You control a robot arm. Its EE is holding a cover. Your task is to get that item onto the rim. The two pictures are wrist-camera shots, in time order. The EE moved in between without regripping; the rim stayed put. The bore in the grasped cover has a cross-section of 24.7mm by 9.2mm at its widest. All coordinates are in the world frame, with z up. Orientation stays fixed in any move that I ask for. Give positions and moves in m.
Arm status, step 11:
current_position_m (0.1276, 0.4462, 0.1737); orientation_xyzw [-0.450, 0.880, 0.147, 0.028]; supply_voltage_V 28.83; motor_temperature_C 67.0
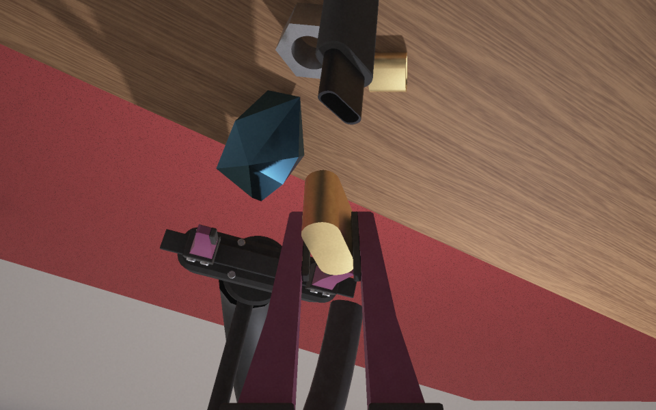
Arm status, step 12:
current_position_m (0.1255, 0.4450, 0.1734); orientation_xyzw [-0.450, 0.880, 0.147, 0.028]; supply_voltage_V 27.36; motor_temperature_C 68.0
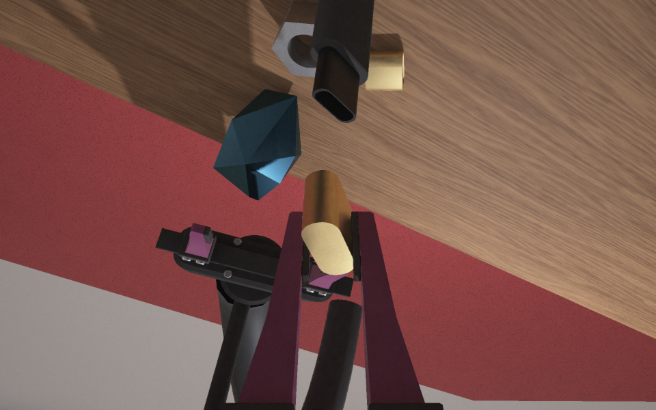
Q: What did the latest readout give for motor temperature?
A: 68.0 C
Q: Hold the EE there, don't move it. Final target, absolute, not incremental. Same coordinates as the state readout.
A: (0.1255, 0.4450, 0.1734)
